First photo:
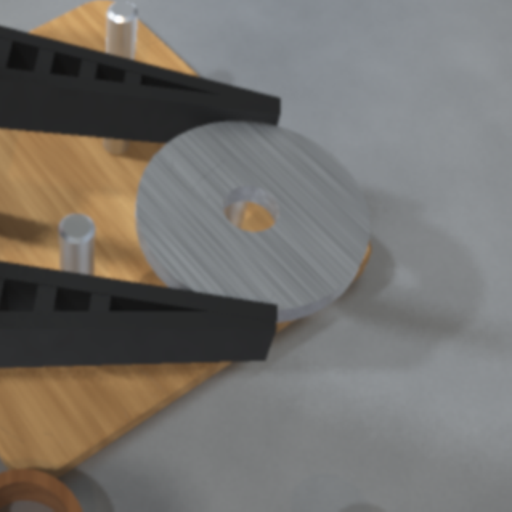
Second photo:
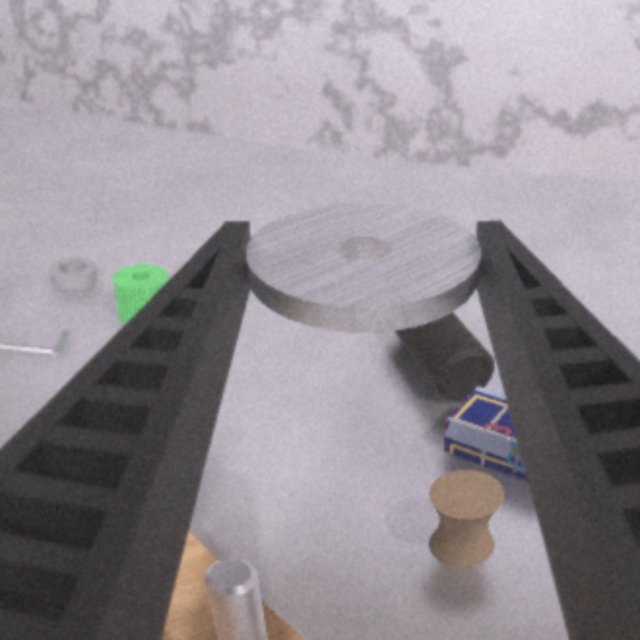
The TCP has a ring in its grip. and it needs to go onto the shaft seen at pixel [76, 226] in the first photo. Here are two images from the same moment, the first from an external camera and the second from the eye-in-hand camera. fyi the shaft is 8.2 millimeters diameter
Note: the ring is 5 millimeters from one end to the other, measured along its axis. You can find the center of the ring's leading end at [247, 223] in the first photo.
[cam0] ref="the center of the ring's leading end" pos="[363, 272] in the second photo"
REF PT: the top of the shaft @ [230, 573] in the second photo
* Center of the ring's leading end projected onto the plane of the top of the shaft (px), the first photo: [220, 330]
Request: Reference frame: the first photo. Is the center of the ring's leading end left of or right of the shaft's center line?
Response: Right
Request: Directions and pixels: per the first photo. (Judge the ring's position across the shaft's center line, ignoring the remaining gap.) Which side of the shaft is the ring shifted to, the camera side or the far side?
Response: The camera side, 21 mm.
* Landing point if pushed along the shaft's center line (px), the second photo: [364, 450]
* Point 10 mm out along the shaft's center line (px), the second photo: [223, 533]
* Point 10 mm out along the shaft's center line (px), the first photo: [76, 200]
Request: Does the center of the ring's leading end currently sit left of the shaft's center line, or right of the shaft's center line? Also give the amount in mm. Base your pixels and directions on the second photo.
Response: Right, 24 mm
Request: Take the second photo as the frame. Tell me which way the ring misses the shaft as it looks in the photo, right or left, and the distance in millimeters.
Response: Right, 24 millimeters
